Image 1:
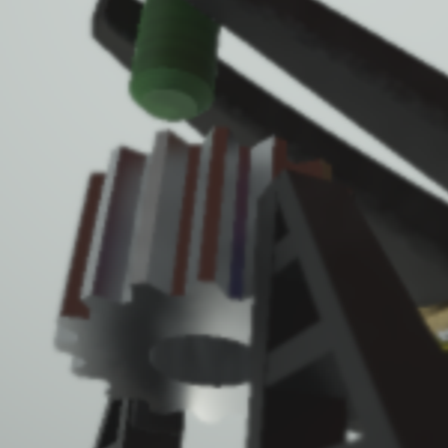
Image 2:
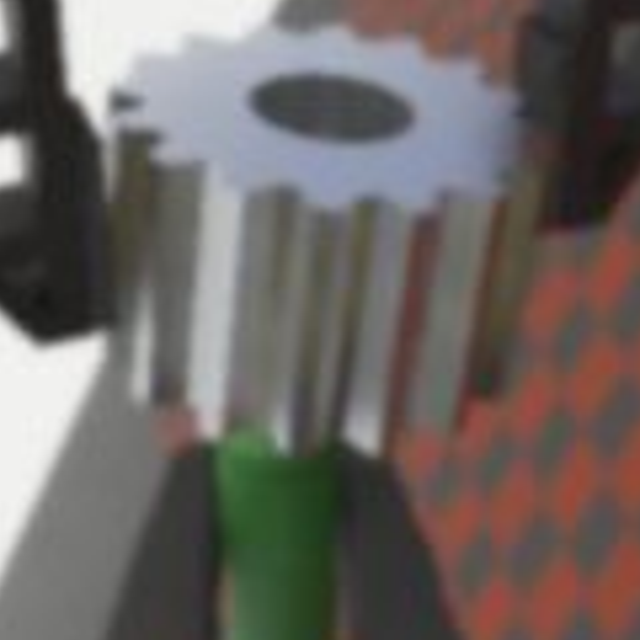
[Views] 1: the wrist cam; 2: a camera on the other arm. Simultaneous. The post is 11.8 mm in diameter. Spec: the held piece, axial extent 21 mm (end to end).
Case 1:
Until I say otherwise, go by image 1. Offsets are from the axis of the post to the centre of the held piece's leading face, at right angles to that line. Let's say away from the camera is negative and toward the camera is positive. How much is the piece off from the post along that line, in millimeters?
-3.2 mm
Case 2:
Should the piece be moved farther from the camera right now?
No
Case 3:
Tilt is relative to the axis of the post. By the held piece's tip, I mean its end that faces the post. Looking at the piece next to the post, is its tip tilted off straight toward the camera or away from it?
Its tip is tilted off away from the camera.
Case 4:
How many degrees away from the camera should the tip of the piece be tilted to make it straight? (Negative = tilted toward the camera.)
-9°
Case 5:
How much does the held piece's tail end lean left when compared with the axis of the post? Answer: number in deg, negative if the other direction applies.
1
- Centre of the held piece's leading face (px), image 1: [220, 218]
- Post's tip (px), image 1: [168, 105]
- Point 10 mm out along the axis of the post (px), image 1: [160, 168]
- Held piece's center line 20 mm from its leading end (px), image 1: [208, 353]
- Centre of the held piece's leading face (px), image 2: [304, 333]
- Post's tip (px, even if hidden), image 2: [277, 400]
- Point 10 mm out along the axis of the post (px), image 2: [275, 316]
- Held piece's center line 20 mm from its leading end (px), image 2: [330, 120]
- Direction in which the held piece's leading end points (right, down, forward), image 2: [-0.11, 0.83, 0.54]
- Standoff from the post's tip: 14.6 mm
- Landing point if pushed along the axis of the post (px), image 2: [305, 461]
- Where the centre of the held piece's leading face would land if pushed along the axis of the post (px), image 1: [227, 126]
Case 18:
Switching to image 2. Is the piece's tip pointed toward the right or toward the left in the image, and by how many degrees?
Toward the left, 7°
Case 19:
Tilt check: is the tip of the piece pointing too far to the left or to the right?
left
